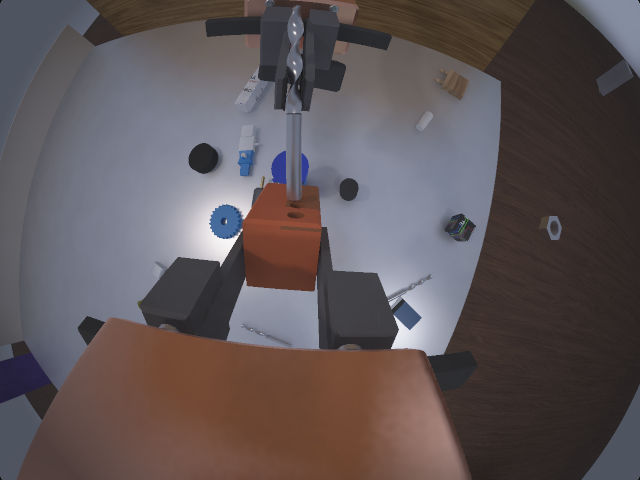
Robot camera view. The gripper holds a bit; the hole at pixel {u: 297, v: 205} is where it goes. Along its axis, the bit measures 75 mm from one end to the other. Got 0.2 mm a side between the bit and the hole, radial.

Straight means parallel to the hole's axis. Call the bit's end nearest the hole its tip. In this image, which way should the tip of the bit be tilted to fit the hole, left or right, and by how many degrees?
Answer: Left, 4.2 degrees
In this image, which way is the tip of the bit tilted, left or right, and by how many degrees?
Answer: Right, 4.2 degrees
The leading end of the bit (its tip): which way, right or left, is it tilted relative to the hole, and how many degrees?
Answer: Right, 4.2°
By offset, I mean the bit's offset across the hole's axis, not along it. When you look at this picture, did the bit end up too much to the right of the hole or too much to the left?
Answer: left
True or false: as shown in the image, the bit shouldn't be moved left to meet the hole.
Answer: True
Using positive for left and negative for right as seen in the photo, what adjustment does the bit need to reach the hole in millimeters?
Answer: -1 mm
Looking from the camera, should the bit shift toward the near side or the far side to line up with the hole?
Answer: Near side
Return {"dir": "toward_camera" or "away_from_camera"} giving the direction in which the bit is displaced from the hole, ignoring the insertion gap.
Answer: {"dir": "away_from_camera"}
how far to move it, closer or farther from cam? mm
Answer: closer, 3 mm
